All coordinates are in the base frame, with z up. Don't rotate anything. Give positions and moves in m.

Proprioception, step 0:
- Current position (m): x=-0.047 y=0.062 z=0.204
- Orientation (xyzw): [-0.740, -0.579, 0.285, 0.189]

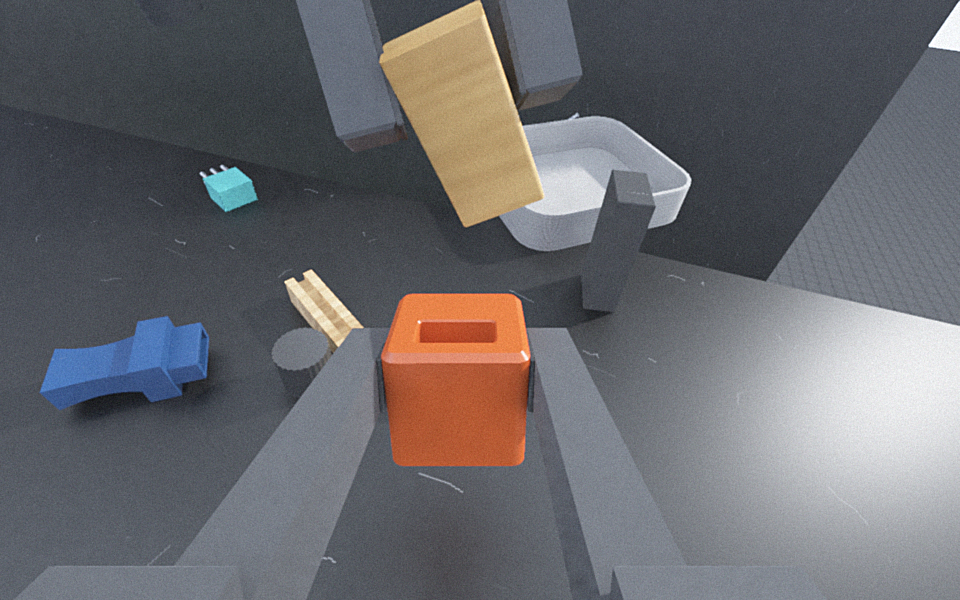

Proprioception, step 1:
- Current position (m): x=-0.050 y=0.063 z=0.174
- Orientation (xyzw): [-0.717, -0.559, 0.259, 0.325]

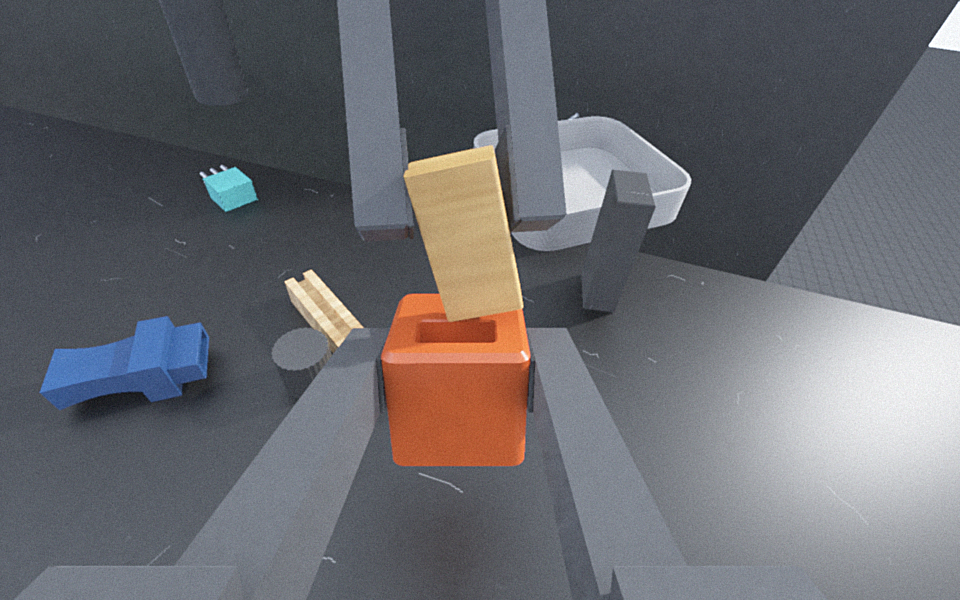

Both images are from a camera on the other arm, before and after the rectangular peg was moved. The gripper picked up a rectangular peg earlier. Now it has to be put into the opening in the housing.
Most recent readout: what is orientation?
[-0.717, -0.559, 0.259, 0.325]
